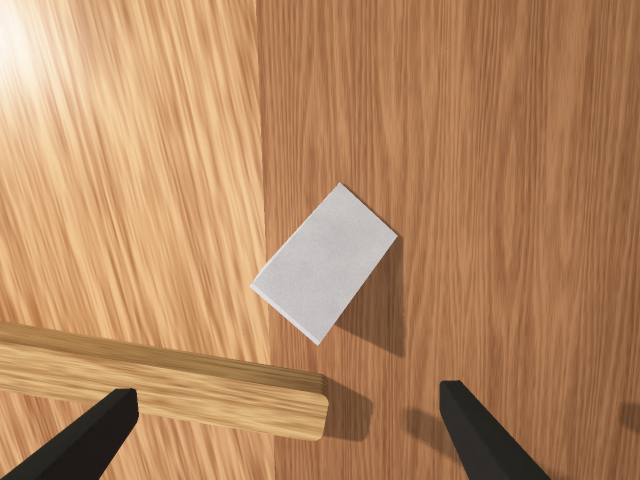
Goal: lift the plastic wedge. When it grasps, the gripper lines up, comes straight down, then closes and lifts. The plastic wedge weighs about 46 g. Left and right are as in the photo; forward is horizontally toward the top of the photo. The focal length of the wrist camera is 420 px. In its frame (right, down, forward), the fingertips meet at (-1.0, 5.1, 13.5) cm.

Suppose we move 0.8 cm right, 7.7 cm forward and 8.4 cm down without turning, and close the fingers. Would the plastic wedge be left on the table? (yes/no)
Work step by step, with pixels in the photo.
Open fingertips: (219, 166) and (416, 160)
Their height above the table: 0.8 cm
Way in: clear.
Between the pads: nothing. They close 1.0 cm to the side of it.
Answer: yes
